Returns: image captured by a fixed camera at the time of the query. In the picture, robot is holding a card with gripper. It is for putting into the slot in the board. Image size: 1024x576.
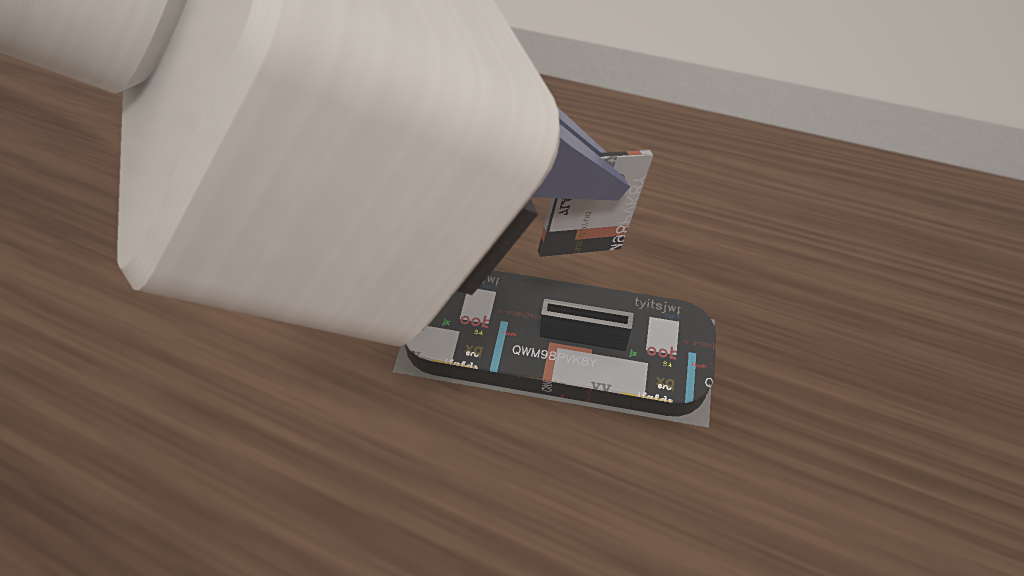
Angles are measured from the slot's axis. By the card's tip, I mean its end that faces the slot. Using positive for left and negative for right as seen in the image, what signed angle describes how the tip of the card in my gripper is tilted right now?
7°
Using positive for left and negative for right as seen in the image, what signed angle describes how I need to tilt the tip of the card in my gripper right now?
-7°
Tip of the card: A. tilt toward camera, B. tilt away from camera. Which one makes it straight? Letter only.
B
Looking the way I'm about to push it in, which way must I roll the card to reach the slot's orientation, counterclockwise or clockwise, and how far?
Clockwise, 27°.
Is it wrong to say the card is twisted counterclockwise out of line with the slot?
No
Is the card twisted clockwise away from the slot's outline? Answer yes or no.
No
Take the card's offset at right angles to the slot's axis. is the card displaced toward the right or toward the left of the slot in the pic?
toward the left
